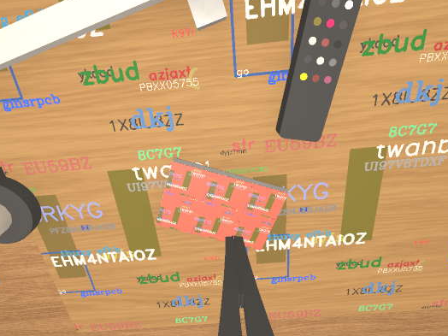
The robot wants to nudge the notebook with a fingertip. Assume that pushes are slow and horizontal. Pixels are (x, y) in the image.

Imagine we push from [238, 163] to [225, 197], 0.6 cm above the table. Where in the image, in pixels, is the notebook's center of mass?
[219, 206]

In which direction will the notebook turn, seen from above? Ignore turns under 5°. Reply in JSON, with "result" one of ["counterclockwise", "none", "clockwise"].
{"result": "none"}
